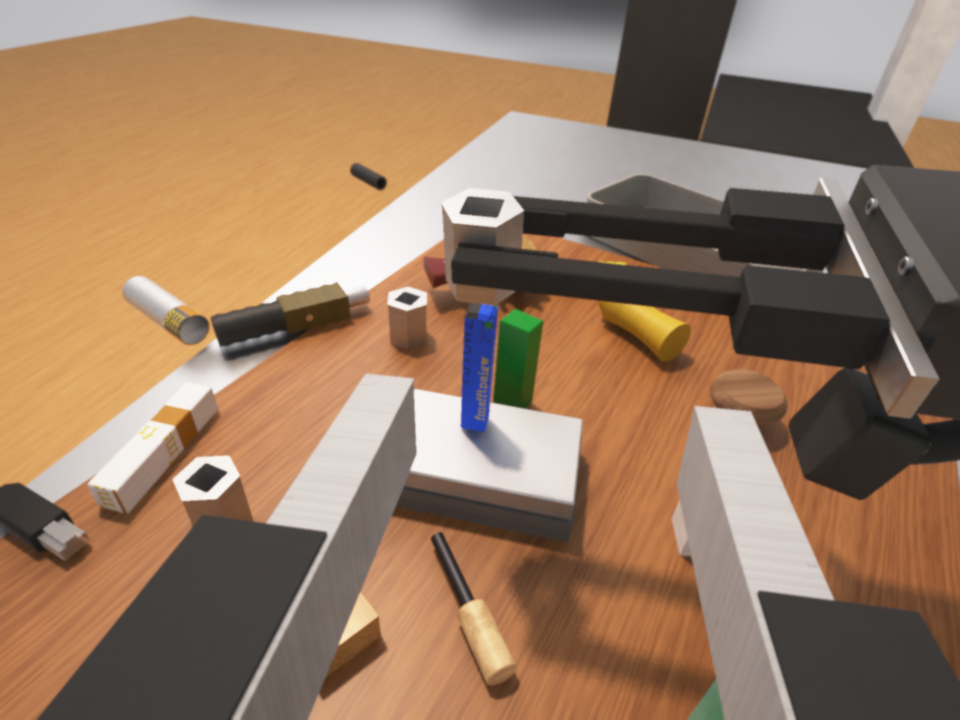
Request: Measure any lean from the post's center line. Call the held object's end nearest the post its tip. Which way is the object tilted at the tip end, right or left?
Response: Right
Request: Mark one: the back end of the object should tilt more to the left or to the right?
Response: right
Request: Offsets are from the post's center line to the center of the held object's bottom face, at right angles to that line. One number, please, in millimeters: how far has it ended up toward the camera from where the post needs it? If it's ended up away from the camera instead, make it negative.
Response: +26 mm
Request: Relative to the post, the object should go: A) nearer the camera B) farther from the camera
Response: B
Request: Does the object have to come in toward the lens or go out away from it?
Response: out
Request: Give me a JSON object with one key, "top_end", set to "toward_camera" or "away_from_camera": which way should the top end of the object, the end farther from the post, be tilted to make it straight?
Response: {"top_end": "away_from_camera"}
